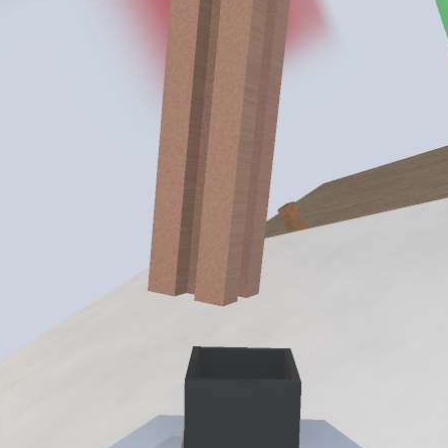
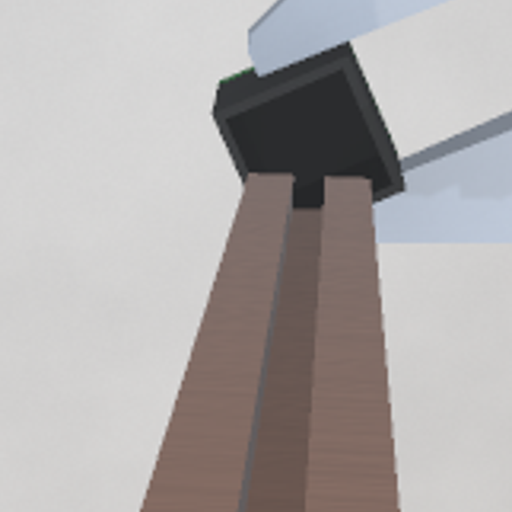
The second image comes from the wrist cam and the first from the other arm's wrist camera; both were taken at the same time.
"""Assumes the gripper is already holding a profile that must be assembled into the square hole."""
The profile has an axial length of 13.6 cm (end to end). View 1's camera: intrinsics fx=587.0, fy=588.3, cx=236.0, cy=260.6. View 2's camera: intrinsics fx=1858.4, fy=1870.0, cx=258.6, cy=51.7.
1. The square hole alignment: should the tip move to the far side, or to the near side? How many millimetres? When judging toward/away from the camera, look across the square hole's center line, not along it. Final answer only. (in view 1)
3.6 mm to the near side

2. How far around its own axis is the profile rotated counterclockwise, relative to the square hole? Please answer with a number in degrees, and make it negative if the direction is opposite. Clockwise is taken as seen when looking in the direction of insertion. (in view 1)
-26

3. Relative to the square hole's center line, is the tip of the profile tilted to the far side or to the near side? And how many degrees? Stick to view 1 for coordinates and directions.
0°

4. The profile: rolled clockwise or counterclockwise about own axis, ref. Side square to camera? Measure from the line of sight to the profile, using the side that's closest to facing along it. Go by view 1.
clockwise

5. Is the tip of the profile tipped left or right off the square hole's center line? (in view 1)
left

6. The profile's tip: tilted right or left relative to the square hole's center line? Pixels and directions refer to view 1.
left
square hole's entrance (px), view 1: (242,362)
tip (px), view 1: (205,292)
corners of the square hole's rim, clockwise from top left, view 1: (199,348), (284,350), (292,379), (193,377)
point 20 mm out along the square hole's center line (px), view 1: (245,252)
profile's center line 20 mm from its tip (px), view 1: (215,182)
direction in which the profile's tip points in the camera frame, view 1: [-0.10, 0.98, 0.15]
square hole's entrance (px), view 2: (309,152)
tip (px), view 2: (307,236)
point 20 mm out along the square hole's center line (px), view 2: (310,188)
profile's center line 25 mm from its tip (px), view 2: (302,279)
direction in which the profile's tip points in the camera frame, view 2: [0.05, -0.09, 0.99]
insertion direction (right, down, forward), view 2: [0.02, -0.16, 0.99]
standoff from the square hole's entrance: 12.1 mm
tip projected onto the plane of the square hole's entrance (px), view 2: (306,211)
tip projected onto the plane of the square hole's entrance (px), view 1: (204,356)
